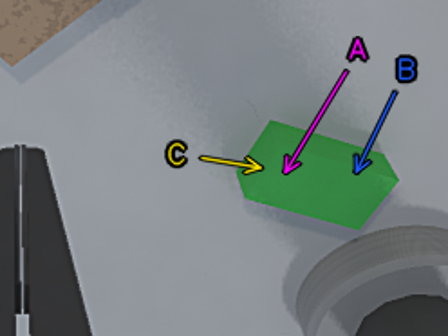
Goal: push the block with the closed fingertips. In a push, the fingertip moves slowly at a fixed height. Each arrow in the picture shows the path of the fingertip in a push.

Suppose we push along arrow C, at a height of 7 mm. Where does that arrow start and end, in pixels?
From [201, 158] to [260, 167]

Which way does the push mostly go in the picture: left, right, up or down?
right

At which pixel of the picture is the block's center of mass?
[315, 176]

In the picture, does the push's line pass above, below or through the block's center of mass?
Through it

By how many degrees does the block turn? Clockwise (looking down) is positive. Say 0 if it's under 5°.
0
